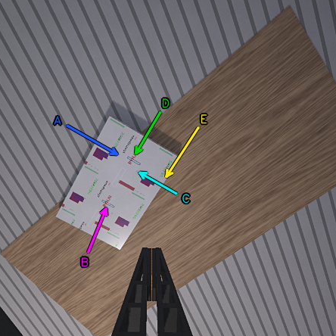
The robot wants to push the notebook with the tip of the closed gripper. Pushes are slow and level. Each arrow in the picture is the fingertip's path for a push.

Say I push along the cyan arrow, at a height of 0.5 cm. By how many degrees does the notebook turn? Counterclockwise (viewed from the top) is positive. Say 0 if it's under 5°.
18
